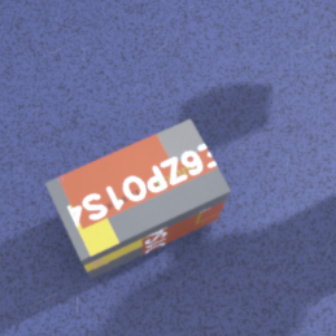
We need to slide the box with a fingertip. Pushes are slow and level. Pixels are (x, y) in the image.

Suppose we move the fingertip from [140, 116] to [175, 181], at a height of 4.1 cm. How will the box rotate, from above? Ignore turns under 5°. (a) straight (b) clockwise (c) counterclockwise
b
